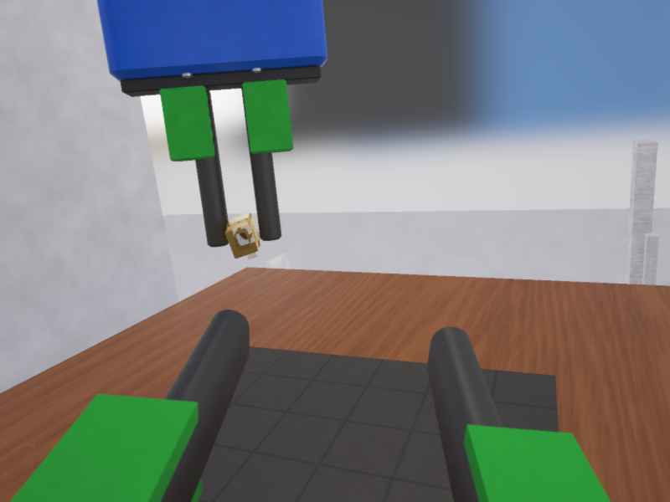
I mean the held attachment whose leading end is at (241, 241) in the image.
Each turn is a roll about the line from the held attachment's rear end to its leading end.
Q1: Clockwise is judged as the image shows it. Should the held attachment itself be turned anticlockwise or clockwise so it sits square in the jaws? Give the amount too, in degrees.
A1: Clockwise, 13 deg

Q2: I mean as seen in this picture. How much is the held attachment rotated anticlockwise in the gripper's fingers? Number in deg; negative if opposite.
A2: 13

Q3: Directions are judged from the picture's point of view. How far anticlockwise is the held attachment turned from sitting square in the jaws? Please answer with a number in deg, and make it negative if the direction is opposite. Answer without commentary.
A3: 13

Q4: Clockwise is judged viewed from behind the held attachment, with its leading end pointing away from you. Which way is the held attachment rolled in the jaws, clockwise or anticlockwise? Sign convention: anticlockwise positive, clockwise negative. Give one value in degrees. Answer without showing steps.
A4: -13
